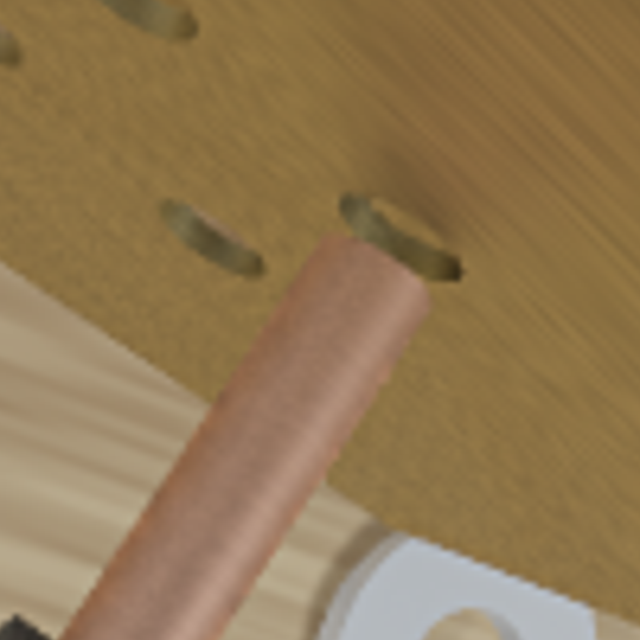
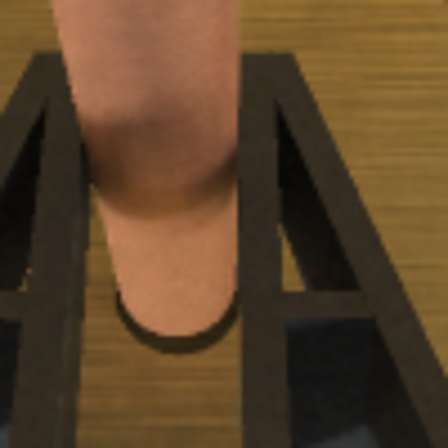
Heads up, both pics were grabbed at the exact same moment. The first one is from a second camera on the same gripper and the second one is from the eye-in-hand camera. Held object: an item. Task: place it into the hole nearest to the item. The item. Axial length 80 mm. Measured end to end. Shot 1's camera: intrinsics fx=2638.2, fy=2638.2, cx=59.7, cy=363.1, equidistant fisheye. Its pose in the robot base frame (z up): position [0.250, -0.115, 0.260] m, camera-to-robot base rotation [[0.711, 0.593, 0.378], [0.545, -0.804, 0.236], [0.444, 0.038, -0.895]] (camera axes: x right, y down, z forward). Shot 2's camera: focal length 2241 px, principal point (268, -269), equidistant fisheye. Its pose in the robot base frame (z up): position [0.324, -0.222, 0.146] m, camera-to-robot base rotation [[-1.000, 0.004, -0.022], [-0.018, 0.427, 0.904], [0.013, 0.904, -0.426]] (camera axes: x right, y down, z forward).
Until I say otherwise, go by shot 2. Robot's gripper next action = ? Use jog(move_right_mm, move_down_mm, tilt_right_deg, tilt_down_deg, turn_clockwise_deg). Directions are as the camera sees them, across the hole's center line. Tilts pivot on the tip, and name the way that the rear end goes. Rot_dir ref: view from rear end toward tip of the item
jog(0.1, 0.4, 0, 0, 0)
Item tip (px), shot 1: (376, 273)
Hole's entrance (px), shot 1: (399, 238)
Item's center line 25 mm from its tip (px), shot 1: (174, 585)
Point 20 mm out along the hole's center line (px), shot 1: (240, 485)
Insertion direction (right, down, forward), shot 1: [0.55, -0.80, 0.24]
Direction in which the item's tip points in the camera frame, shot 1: [0.54, -0.80, 0.24]
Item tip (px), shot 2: (176, 279)
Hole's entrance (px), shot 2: (178, 291)
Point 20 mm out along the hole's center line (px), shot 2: (172, 235)
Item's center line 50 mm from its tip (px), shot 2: (157, 96)
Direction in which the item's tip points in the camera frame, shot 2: [-0.02, 0.43, 0.90]
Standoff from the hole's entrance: 2.8 mm
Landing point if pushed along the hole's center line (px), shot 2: (177, 286)
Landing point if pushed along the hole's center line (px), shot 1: (397, 239)
